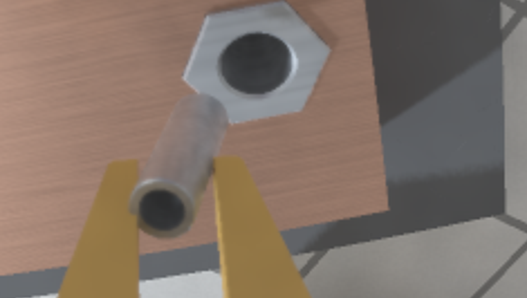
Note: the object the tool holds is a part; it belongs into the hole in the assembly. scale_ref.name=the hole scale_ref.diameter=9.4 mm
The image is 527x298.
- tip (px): (200, 119)
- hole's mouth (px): (257, 66)
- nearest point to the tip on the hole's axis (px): (263, 106)
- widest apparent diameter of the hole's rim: 73 px
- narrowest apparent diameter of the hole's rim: 61 px
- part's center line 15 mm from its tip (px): (177, 174)
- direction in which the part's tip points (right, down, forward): [0.17, -0.33, 0.93]
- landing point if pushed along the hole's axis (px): (197, 78)
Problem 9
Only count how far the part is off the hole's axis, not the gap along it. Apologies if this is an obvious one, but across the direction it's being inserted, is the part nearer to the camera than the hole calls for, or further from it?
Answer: further
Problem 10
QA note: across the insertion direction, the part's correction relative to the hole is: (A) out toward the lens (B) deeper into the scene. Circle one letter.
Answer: A
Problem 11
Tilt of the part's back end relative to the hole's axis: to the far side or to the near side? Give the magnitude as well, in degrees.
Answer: 13° to the near side
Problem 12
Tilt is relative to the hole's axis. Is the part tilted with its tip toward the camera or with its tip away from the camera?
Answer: It's tilted 13° with its tip away from the camera.
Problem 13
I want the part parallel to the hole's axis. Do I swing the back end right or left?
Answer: right
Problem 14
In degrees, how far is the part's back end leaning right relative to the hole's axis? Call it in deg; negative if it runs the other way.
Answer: -10
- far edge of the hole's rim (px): (259, 96)
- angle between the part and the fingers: 18°
